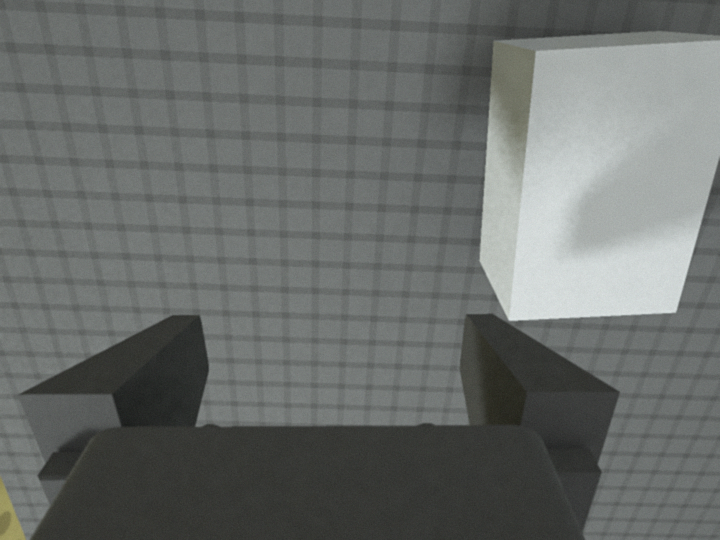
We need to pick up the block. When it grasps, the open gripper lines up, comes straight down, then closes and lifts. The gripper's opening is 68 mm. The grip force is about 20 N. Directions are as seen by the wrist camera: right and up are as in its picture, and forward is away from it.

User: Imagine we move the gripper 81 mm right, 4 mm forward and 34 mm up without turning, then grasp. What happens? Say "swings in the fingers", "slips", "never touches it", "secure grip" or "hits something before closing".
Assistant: never touches it

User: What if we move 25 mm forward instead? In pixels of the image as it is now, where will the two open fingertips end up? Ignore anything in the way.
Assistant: (230, 330) and (445, 329)

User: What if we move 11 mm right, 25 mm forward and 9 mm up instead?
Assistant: (264, 303) and (481, 302)

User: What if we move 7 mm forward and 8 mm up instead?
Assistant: (212, 310) and (457, 309)

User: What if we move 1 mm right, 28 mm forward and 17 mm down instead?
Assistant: (235, 383) and (448, 382)
